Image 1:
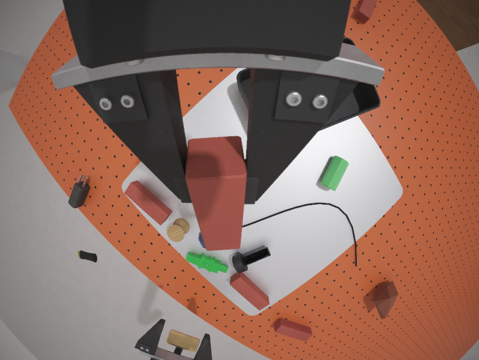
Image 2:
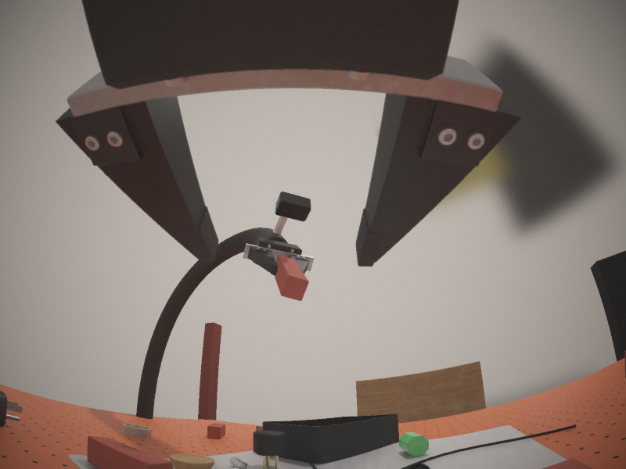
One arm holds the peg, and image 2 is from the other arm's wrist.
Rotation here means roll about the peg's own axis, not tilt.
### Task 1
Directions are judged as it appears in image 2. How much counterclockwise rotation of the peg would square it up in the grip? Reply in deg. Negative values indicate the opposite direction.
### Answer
+5.8
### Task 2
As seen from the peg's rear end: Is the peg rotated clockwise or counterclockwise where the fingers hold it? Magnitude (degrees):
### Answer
counterclockwise, 5.8°
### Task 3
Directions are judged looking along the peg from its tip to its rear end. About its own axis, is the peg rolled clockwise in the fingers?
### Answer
yes
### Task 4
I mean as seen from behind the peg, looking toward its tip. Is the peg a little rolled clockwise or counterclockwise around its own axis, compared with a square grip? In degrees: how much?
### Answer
counterclockwise, 5.8°
